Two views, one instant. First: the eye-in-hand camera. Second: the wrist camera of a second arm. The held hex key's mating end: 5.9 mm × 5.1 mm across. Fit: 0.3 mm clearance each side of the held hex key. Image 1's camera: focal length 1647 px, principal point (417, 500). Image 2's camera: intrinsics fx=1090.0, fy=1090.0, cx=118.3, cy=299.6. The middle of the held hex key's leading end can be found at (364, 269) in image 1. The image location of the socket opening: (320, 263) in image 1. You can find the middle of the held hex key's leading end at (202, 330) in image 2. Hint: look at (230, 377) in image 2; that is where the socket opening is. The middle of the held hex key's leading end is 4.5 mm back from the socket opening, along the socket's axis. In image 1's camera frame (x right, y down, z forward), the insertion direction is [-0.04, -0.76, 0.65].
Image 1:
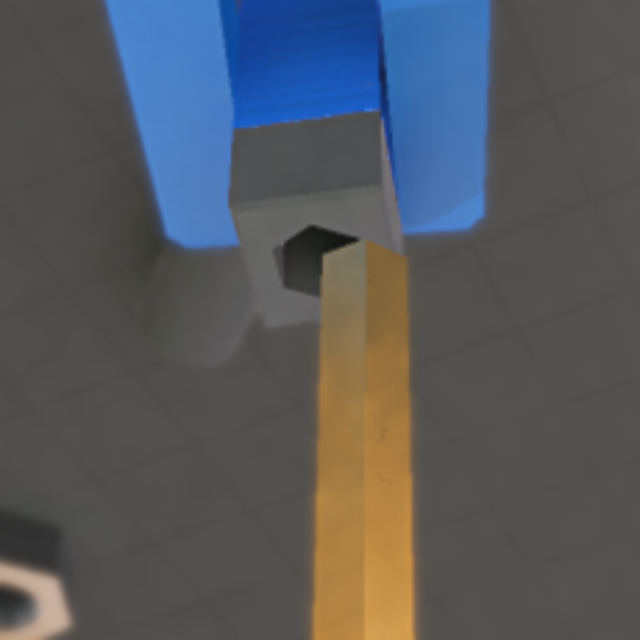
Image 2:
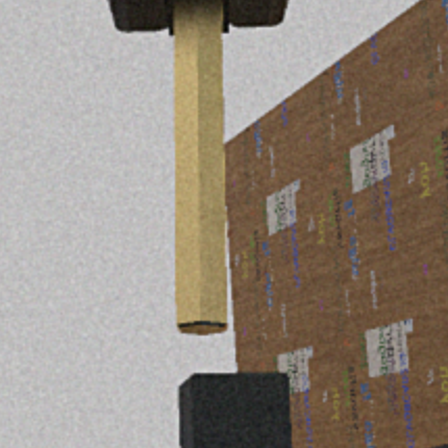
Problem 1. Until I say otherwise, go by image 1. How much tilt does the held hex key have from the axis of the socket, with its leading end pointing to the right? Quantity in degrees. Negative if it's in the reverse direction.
+1
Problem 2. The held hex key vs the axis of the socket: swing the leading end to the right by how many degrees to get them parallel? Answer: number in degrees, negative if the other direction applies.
-1
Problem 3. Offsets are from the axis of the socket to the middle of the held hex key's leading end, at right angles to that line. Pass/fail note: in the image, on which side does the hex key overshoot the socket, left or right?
Right
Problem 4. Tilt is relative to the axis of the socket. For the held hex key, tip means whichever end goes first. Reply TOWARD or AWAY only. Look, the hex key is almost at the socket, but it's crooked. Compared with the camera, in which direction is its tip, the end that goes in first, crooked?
TOWARD
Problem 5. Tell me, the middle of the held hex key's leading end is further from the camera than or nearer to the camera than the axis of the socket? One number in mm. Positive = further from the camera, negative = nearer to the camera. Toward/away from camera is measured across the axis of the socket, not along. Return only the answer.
-3.4
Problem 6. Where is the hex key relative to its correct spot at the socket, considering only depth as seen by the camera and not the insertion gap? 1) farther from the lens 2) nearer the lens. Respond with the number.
2
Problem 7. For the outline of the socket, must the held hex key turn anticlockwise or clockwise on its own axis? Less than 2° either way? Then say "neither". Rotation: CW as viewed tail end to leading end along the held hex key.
anticlockwise
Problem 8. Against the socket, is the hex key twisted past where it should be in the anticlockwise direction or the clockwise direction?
clockwise
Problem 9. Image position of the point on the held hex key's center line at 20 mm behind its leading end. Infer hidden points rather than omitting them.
(363, 537)
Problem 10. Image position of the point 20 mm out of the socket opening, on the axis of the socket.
(319, 497)
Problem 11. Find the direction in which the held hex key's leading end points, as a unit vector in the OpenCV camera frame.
[-0.02, -0.81, 0.59]
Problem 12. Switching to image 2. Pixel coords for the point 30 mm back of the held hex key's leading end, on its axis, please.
(198, 58)
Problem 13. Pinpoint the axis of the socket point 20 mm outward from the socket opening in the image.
(224, 190)
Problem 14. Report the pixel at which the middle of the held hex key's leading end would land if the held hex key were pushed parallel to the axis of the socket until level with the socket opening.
(203, 374)
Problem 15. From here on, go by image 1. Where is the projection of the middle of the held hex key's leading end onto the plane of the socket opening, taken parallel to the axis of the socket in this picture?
(363, 221)
